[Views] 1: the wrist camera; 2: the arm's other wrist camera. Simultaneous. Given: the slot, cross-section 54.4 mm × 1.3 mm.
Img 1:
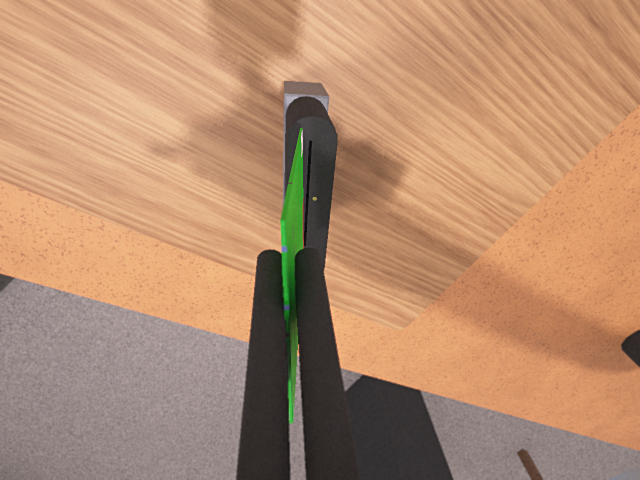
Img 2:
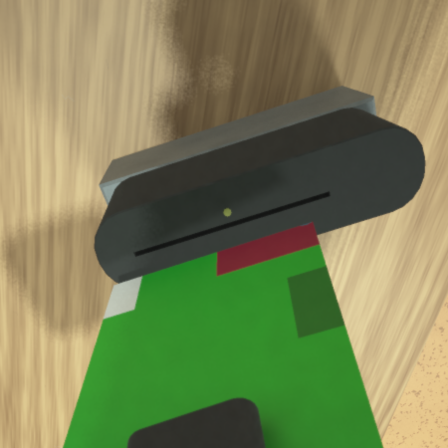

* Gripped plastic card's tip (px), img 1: (302, 192)
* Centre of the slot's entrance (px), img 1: (307, 198)
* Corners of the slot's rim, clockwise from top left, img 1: (308, 142), (311, 142), (306, 244), (303, 244)
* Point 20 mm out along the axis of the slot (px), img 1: (310, 220)
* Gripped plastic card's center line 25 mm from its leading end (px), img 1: (299, 216)
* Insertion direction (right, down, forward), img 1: [-0.10, -0.56, 0.82]
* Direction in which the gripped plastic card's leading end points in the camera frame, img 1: [-0.01, -0.48, 0.88]
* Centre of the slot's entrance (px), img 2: (231, 224)
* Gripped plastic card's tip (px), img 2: (210, 255)
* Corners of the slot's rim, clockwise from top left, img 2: (137, 251), (325, 192), (326, 197), (138, 255)
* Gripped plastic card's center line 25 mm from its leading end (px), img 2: (208, 308)
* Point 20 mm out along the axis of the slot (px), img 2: (237, 250)
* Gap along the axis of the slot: 9.1 mm
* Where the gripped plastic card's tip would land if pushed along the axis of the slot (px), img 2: (208, 243)
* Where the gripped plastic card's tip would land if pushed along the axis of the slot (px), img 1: (301, 183)

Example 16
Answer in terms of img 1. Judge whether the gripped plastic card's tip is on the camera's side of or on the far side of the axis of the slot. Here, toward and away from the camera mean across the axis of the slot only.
Camera's side

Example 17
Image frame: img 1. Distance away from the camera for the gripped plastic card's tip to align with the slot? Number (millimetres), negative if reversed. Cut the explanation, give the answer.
7.6

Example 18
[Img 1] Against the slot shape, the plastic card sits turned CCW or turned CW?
CCW

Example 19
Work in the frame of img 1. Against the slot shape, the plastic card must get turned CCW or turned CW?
CW

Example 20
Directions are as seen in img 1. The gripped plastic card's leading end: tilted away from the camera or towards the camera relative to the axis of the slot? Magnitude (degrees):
6° away

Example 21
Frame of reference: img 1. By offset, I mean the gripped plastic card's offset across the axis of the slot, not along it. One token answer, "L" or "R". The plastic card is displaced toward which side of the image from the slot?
L

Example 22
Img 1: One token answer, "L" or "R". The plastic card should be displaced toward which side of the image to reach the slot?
R

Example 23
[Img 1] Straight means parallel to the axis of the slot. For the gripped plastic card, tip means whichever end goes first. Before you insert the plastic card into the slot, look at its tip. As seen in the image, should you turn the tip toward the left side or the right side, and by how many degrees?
The left side, 4 degrees
